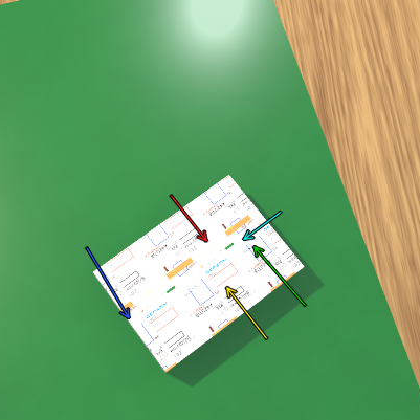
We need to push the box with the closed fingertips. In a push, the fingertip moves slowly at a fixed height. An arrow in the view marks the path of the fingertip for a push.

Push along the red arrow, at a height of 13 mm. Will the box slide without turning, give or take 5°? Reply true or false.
false
